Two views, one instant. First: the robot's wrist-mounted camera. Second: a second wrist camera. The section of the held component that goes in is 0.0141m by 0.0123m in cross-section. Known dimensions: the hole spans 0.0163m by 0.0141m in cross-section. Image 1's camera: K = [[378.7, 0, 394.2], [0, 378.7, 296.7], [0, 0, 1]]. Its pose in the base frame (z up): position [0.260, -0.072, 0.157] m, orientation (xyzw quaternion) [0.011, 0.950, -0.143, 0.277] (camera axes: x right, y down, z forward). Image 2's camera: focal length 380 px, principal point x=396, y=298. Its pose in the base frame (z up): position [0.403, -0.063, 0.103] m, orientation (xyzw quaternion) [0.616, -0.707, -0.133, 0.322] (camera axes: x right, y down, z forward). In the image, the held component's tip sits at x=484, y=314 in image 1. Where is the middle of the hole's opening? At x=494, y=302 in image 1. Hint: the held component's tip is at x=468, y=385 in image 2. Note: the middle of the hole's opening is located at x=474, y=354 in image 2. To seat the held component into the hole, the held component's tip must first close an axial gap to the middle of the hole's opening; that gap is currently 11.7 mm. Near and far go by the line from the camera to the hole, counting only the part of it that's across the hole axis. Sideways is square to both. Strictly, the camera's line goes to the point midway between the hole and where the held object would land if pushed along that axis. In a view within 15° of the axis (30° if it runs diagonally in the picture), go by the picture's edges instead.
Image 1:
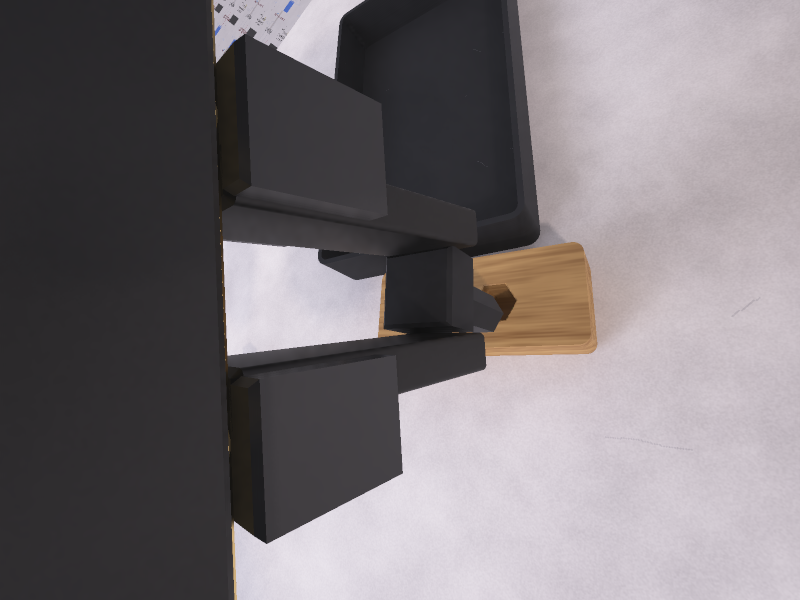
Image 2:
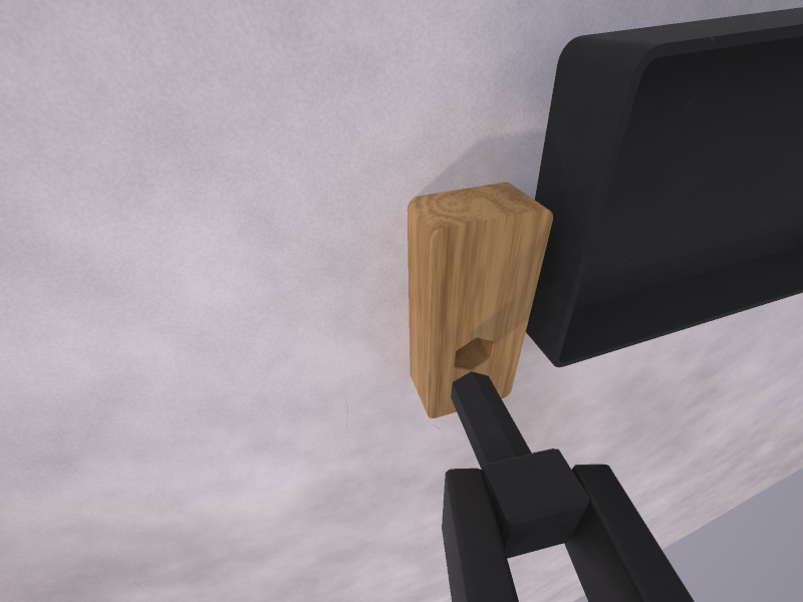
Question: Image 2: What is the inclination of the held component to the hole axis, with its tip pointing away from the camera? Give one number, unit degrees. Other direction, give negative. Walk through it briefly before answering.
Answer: If it were straight, the held component would be seen about 57° from end-on
It's seen about 53° from end-on
Its back end leans 57 - 53 = 4° nearer to the camera, so its tip points further from the camera
Answer: 4
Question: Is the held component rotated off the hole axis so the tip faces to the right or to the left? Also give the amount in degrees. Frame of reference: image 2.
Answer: 3° right
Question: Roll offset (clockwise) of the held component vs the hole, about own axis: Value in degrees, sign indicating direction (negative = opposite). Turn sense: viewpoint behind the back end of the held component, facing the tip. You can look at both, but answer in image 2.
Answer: 1
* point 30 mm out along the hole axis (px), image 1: x=464, y=277
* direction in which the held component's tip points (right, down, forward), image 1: [0.57, 0.19, 0.80]
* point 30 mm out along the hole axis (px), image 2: x=520, y=426
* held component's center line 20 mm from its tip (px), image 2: x=494, y=438
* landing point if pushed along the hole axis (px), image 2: x=454, y=360
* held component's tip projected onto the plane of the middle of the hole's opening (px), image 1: x=494, y=322
